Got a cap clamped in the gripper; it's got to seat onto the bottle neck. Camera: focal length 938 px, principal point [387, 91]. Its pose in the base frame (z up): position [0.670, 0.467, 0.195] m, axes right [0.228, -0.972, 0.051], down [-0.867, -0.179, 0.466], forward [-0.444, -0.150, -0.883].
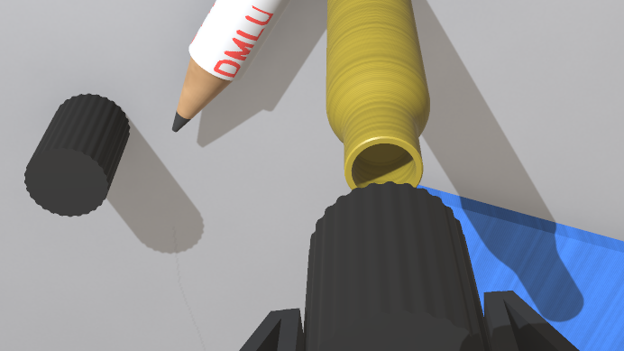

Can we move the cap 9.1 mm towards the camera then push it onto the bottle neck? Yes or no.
No. That move goes the wrong way. Tilt the cap's tail end 7° away from the camera, pivoting on its leading end. Shift the cap 9.1 mm away from the camera. Then slide it straight on.

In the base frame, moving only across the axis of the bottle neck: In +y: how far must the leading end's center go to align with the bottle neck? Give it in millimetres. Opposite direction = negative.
-3.1

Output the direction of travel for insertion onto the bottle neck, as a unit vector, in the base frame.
[0.00, 0.00, -1.00]

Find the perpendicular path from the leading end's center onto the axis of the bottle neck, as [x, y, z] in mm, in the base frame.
[-8.6, -3.1, 0.0]

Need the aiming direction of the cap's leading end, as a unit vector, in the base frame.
[-0.11, -0.03, -0.99]

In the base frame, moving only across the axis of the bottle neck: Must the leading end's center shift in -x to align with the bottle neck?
yes

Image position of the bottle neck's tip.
[383, 171]

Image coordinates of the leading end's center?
[387, 252]

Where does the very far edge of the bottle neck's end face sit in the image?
[386, 203]

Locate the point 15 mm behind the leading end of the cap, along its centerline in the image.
[394, 332]

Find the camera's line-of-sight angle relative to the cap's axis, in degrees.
31°

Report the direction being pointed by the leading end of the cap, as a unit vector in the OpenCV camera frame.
[-0.04, -0.36, 0.93]

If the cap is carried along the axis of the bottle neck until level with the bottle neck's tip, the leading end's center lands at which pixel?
[376, 116]

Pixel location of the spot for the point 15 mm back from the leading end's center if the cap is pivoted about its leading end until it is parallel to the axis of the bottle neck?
[395, 347]

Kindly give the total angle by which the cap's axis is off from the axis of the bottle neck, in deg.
7°
